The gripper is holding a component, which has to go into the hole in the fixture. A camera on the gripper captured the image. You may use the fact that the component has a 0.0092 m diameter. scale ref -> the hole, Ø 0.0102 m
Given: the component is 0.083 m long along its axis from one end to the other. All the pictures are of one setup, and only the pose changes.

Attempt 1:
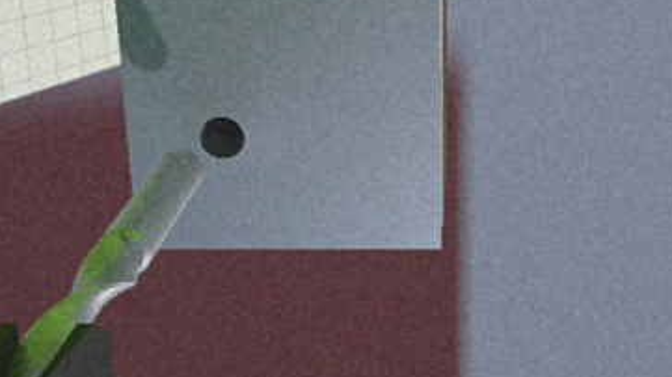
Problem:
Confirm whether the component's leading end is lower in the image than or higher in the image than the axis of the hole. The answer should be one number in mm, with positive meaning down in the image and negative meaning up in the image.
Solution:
1.3

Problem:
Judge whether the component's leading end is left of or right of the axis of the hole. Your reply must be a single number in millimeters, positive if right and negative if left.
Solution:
-4.9
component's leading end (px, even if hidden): (183,167)
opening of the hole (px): (222,137)
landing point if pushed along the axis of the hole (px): (200,143)
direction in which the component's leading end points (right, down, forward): [0.00, -0.25, 0.97]

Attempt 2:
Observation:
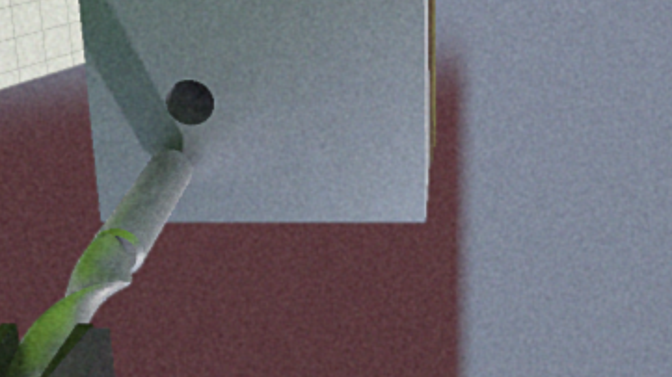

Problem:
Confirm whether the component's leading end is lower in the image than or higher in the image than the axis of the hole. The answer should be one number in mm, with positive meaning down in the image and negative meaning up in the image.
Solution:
13.6

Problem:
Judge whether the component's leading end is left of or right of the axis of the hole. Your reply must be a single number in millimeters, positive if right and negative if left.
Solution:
-4.1
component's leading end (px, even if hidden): (171,167)
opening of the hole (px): (190,102)
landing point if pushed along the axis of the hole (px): (175,162)
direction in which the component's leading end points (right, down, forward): [-0.04, -0.25, 0.97]
